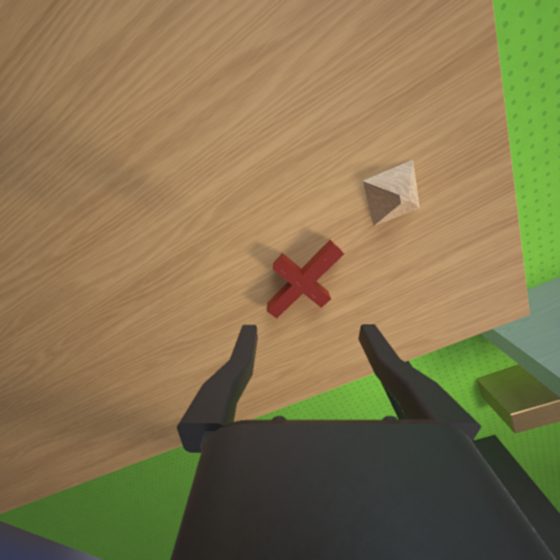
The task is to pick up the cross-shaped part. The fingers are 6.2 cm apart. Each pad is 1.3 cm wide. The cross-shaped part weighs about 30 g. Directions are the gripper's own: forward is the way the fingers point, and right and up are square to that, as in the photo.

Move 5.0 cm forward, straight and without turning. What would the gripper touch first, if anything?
Nothing
